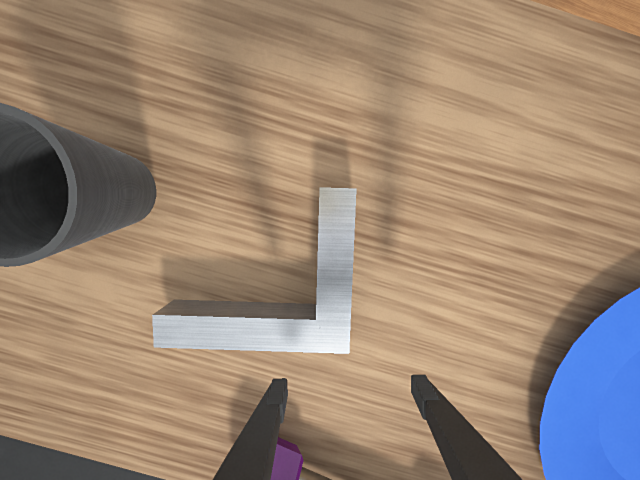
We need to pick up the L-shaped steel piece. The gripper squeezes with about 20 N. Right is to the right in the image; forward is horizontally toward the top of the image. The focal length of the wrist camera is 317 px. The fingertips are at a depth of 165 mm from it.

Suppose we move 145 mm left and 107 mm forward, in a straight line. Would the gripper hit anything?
Yes.

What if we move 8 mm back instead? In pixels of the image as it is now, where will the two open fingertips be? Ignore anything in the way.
(287, 401) and (409, 397)

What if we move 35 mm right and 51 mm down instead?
(346, 342) and (441, 339)

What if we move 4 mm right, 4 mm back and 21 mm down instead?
(299, 371) and (408, 368)

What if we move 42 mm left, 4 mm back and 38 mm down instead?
(229, 357) and (328, 354)

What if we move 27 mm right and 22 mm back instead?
(339, 424) and (460, 421)
